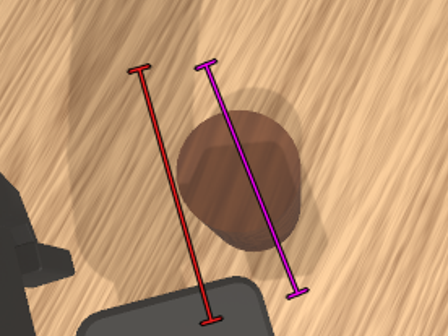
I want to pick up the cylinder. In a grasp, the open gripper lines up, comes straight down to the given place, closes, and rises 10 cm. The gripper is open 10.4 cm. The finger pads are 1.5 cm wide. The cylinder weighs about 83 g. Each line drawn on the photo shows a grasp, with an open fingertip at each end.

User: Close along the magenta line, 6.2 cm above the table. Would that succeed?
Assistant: Yes
